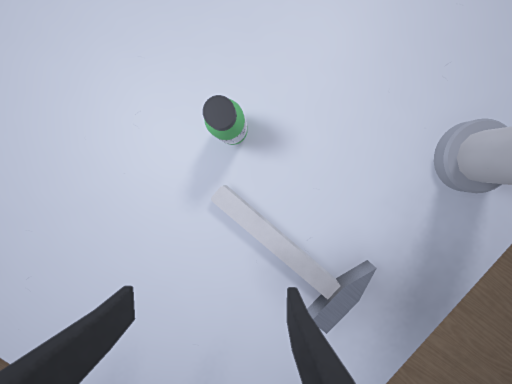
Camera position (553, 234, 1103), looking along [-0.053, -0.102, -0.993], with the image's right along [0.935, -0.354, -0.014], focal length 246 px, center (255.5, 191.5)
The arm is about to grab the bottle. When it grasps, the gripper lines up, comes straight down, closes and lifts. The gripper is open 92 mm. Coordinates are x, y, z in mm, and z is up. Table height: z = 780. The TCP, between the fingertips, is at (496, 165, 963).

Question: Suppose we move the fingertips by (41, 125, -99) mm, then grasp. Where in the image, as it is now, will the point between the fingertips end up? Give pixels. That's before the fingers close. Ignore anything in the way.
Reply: (222, 112)

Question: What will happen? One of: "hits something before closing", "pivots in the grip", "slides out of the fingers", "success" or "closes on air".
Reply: success

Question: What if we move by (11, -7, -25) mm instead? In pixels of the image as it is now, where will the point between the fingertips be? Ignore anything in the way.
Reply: (235, 287)

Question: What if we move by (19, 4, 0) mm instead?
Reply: (236, 287)

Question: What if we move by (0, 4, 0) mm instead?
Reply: (207, 298)

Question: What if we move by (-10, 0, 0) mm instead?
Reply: (195, 309)

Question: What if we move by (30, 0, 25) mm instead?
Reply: (255, 312)

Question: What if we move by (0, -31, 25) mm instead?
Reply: (223, 383)

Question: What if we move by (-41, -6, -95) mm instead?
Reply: (193, 268)
